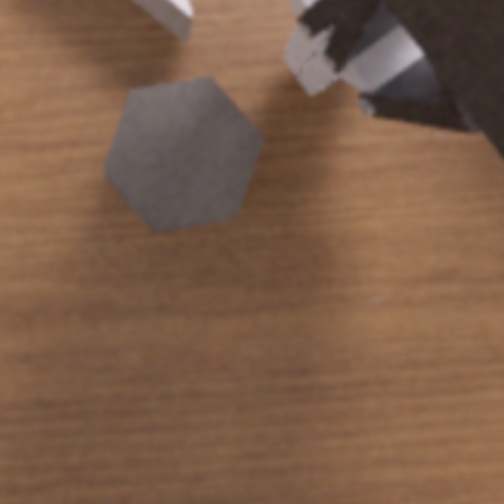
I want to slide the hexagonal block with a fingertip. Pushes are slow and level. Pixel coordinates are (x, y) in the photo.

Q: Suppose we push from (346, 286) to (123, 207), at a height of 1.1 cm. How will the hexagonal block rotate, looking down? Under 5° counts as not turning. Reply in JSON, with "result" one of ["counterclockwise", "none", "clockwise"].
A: {"result": "clockwise"}
